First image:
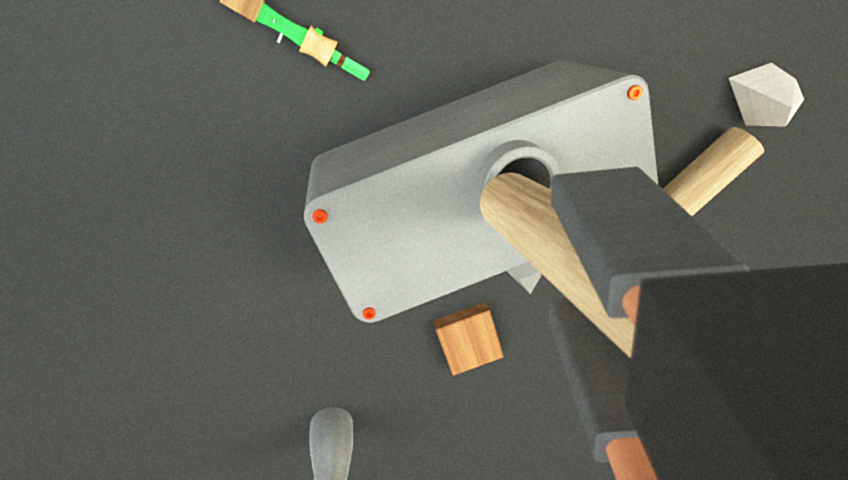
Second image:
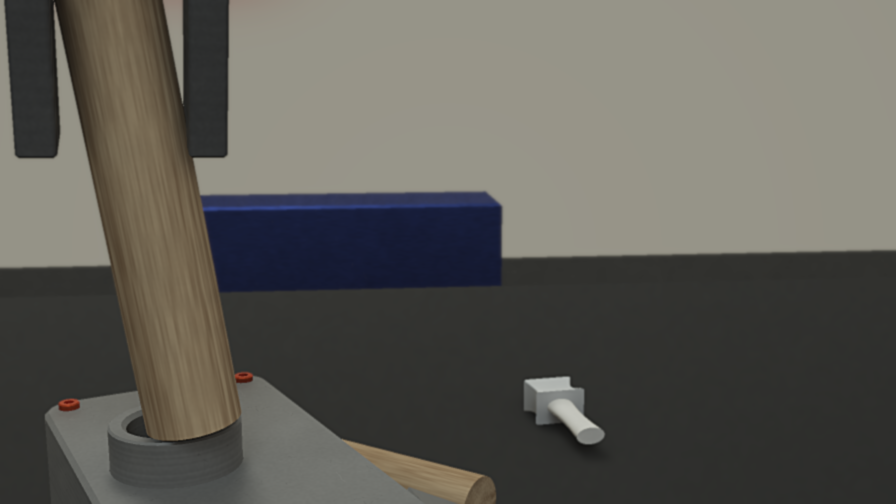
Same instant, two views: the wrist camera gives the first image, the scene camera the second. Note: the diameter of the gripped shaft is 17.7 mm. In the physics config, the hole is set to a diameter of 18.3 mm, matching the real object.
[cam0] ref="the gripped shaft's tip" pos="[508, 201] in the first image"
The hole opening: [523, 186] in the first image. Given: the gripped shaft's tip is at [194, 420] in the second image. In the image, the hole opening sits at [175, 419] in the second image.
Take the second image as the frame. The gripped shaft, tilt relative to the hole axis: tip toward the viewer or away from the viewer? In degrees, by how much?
0°
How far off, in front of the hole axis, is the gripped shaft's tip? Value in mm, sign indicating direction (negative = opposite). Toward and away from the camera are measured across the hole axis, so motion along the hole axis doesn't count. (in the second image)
5.5
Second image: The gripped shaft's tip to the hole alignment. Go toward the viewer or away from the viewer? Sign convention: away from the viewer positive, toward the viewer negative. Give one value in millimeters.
5.5
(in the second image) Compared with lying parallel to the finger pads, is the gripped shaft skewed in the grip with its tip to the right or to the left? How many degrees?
Right, 9°
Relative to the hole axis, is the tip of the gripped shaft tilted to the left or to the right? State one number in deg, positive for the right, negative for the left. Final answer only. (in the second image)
8
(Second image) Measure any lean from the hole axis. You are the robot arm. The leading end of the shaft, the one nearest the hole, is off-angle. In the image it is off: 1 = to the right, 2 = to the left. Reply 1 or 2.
1
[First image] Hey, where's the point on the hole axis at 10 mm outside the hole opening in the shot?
[536, 198]
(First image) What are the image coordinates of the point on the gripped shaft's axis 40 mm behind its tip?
[565, 242]
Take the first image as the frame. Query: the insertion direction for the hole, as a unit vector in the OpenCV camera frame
[-0.17, -0.43, 0.89]
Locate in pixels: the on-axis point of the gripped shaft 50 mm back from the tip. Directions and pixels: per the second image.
[141, 159]
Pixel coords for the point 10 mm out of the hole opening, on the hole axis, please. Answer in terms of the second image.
[172, 369]
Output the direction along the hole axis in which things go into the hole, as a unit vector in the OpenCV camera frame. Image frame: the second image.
[0.00, 0.98, 0.19]
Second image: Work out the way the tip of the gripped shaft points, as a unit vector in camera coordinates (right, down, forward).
[0.13, 0.97, 0.23]
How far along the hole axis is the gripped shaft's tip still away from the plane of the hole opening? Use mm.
1.4 mm
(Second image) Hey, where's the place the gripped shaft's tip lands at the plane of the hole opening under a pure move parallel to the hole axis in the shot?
[194, 427]
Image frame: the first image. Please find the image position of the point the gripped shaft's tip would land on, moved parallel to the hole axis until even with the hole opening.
[506, 199]
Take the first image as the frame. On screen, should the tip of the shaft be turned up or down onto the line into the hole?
up
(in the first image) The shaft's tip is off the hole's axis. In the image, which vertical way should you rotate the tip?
Up
